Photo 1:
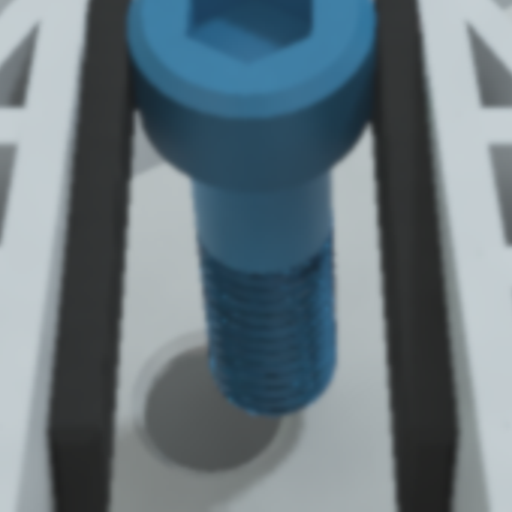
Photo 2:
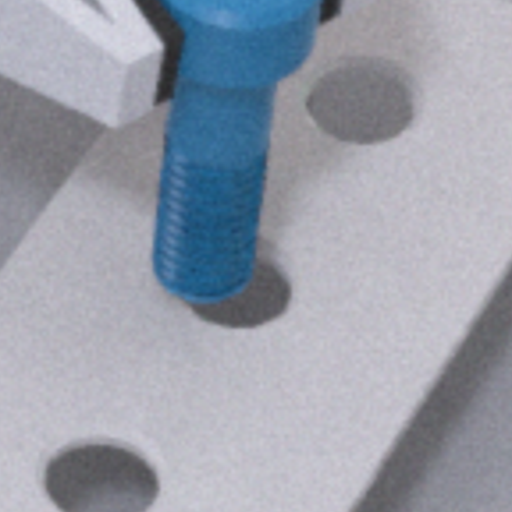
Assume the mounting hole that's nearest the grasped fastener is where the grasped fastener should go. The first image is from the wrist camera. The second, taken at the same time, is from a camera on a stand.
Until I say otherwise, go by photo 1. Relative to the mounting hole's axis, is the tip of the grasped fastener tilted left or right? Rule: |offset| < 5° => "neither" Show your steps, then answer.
Tip at [273, 361]
30 mm back along its center line: [252, 43]
If it were straight, that would be at [257, 46]
The difference has a component of 4.3 px left
At about 19.76 px/mm, that's 4.3 / 19.76 = 0.2 mm
Its tail end leans asin(0.2 / 30) = 0° that way
Answer: neither

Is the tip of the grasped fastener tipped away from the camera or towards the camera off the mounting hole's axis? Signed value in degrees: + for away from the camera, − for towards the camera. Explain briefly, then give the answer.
If it were straight, the grasped fastener would be seen about 31° from end-on
It's seen about 31° from end-on
Its tail end leans 31 - 31 = 0°
Answer: 0

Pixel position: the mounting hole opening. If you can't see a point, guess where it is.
[212, 400]

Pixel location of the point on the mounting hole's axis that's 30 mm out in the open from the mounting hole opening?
[184, 101]

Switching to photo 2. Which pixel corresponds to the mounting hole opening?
[236, 280]

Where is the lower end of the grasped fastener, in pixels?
[201, 267]

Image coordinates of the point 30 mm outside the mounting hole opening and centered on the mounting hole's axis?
[267, 3]

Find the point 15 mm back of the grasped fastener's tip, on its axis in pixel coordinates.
[218, 132]

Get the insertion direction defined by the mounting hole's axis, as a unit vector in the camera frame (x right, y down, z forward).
[-0.04, 0.63, 0.77]

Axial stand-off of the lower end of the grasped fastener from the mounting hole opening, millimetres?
3.9 mm

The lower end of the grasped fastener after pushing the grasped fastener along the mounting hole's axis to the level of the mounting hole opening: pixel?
[198, 302]

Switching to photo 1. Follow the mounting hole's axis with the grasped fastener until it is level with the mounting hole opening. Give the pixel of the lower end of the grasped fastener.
[275, 394]
